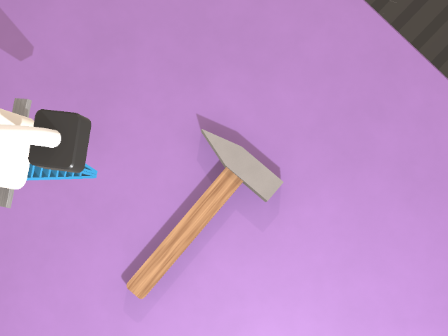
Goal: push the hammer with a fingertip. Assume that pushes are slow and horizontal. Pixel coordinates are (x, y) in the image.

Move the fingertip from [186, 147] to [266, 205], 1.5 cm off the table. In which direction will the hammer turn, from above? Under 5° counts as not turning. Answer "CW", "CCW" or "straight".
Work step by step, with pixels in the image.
In the image, it goes mostly right.
The center of mass is at [239, 173].
The push's line passes below the center of mass.
Pushing right, below the center of mass, turns it counterclockwise.
Answer: CCW
